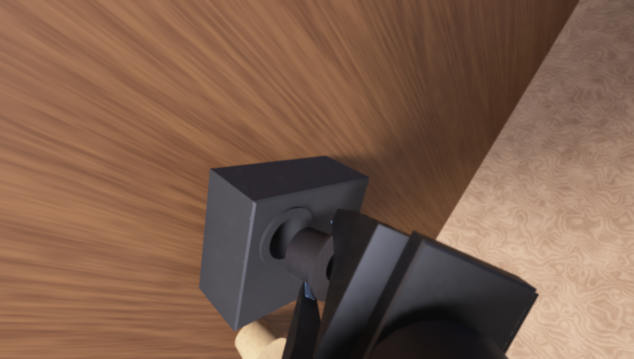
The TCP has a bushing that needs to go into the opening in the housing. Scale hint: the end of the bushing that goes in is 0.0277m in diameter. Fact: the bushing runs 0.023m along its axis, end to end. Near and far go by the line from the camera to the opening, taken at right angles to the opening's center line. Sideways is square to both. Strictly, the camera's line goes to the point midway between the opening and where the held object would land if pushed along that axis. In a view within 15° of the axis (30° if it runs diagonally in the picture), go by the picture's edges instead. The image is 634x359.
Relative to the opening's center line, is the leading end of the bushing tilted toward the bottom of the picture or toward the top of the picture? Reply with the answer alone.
down
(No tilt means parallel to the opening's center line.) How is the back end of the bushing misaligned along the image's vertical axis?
Tilted up
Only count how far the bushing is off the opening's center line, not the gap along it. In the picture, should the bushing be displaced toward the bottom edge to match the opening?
No
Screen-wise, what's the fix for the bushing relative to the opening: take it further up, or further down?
Take it further up on the screen.
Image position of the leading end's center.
(302, 251)
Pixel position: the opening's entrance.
(289, 238)
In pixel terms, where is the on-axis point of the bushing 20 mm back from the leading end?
(331, 264)
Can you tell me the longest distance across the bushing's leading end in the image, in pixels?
51 px
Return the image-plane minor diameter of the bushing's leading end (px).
29 px
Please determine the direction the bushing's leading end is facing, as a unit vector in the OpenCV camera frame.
[-0.77, -0.20, 0.61]
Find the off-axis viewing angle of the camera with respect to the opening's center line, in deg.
54 degrees
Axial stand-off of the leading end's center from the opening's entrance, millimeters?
12.7 mm
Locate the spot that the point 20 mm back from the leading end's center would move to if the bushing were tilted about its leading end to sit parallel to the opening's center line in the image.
(328, 271)
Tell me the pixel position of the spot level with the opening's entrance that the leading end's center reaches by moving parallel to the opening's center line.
(288, 239)
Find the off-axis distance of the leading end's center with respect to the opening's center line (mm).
1.1 mm
